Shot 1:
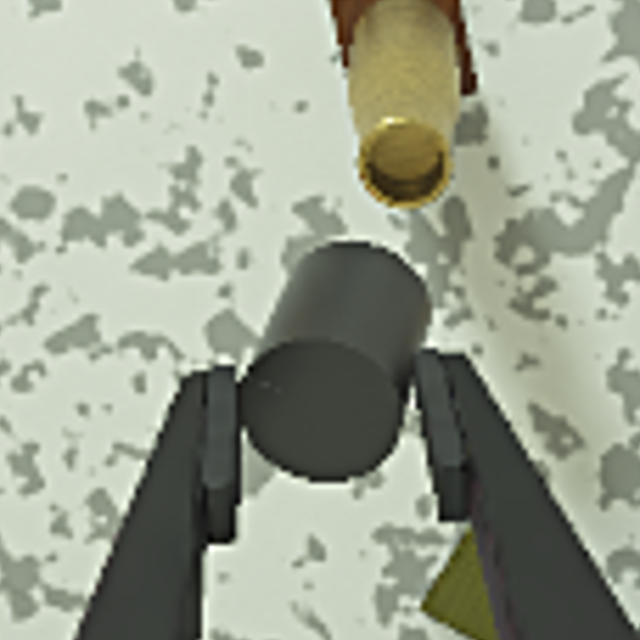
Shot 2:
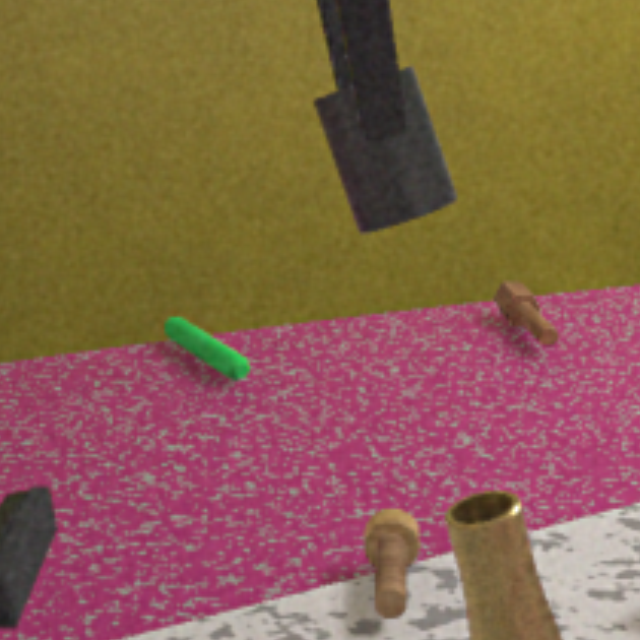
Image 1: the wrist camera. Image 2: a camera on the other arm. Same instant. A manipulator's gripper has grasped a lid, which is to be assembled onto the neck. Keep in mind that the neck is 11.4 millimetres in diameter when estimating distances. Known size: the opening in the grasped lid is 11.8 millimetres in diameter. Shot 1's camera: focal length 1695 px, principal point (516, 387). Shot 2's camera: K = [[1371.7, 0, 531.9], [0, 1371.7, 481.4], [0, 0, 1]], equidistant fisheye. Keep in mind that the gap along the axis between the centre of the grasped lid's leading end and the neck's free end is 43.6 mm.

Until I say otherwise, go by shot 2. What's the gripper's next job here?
Tilt the lid's tail end 6 deg right and 8 deg to the near side, pivoting on its leading end. Shift the lid 4.7 mm to the near side. Then push it straight on.
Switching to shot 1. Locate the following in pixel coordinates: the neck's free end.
(405, 165)
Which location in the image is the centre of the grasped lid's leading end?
(357, 307)
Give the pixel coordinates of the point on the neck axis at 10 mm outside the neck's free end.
(405, 192)
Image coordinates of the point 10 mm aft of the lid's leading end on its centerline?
(339, 358)
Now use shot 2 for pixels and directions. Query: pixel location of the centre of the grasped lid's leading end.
(408, 216)
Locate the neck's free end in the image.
(482, 508)
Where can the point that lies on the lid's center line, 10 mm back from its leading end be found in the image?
(385, 148)
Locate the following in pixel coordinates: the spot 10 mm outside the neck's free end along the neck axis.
(467, 446)
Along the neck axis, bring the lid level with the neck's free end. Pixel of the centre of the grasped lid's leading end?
(477, 495)
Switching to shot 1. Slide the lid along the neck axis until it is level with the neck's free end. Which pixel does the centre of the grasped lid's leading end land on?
(365, 164)
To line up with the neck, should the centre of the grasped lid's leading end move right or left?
right
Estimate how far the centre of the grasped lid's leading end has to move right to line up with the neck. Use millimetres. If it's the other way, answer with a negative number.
4.7
